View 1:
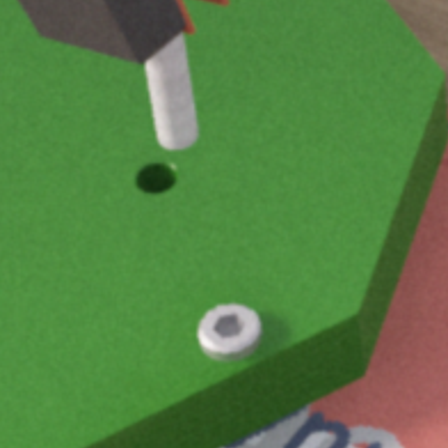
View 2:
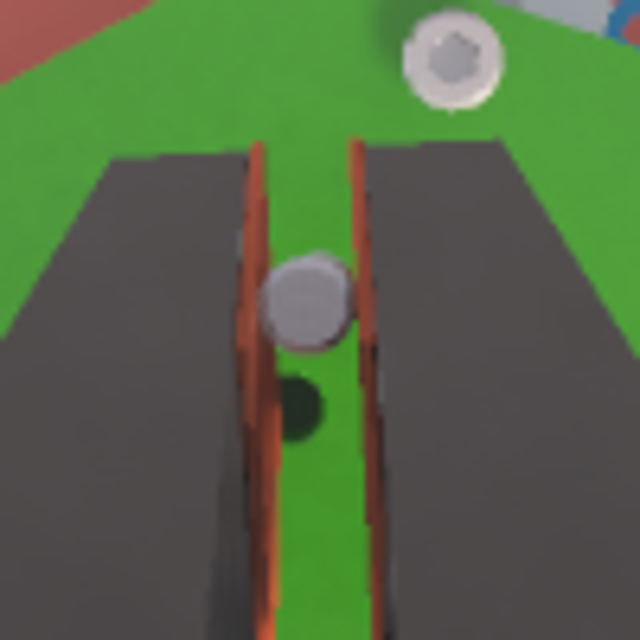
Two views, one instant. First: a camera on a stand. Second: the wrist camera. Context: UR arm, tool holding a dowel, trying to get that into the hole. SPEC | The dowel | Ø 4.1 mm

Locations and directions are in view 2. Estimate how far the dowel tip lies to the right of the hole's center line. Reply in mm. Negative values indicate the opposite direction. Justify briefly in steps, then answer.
Leading end at x=319, y=288, hole at x=288, y=408
Gap along the axis ≈ 14.0 mm
Pushed straight in, it lands at x=322, y=284
Its miss has a component of 33.6 px to the right
Scale that way ≈ 15.85 px/mm
Offset = 33.6 / 15.85 = 2.1 mm
Answer: +2.1

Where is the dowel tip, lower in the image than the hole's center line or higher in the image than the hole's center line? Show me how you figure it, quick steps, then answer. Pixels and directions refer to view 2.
Leading end at x=319, y=288, hole at x=288, y=408
Gap along the axis ≈ 14.0 mm
Pushed straight in, it lands at x=322, y=284
Its miss has a component of 124.2 px toward the top of the picture
Scale that way ≈ 15.83 px/mm
Offset = 124.2 / 15.83 = 7.8 mm
Answer: Higher
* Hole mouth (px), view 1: x=156, y=177
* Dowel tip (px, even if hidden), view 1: x=178, y=137
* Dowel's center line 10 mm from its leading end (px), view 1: x=168, y=72
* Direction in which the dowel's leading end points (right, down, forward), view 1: [-0.03, 0.72, 0.69]
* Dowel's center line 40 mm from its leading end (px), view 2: x=307, y=305
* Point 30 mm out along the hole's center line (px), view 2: x=274, y=446
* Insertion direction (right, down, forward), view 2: [0.03, -0.09, 1.00]
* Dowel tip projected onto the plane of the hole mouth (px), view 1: x=192, y=224

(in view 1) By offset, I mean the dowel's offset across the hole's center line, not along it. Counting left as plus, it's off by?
-3.0 mm
